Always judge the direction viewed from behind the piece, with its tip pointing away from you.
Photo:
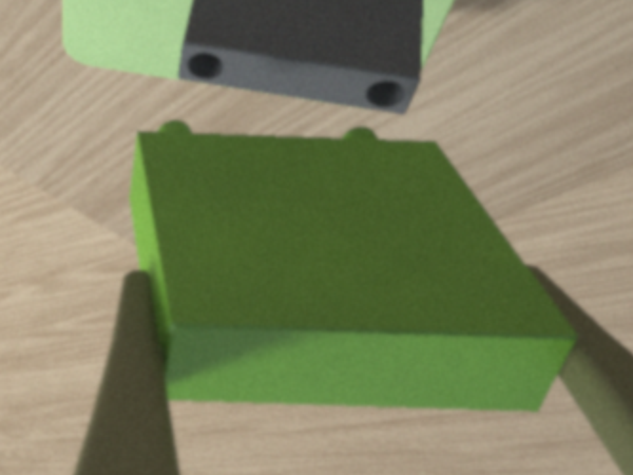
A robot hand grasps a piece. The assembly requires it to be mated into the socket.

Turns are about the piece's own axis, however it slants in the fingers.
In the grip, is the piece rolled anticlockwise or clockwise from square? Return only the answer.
clockwise
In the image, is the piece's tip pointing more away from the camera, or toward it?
away
